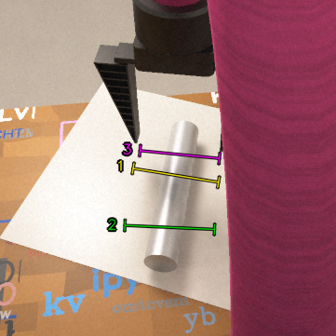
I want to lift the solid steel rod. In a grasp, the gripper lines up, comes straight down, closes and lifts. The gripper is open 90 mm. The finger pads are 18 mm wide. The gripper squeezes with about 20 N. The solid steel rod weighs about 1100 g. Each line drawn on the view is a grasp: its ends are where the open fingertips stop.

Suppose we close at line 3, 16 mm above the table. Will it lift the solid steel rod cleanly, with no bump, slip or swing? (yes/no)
no
